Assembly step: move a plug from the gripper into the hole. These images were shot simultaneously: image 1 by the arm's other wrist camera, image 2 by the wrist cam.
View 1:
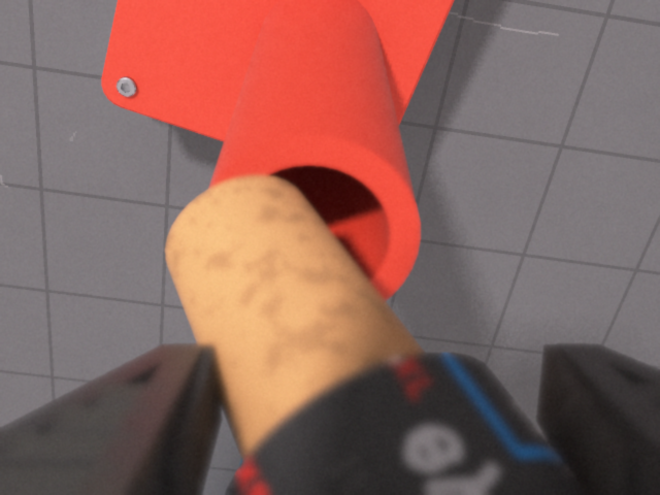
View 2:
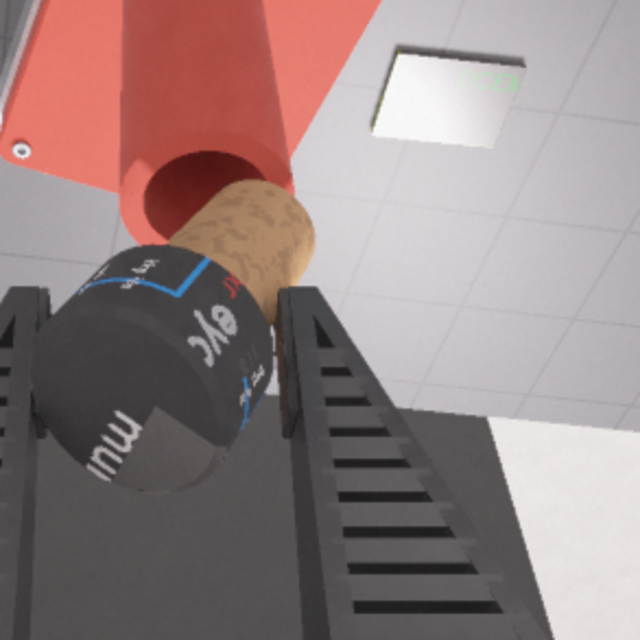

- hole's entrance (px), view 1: (310, 238)
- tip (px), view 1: (240, 238)
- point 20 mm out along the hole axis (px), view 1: (305, 351)
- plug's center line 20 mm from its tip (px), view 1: (319, 378)
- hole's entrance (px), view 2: (206, 202)
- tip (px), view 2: (260, 233)
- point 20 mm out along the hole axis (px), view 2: (214, 302)
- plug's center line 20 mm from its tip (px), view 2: (205, 301)
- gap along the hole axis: 4.0 mm
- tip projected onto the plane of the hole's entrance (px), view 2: (257, 214)
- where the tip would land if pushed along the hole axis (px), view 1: (244, 220)
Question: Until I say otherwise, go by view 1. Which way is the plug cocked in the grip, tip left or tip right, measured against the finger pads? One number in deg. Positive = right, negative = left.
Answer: -26
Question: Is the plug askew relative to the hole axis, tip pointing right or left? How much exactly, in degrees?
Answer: 27° left
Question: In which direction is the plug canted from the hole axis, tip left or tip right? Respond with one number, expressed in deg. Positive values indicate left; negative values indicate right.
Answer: 27
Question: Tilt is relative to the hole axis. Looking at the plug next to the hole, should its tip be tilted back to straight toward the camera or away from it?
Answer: Its tip should be tilted back away from the camera.
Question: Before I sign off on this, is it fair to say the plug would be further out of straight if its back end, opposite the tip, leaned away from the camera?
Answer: Yes
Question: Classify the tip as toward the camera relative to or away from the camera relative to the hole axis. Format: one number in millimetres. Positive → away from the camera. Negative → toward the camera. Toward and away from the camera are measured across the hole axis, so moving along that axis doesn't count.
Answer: -1.2
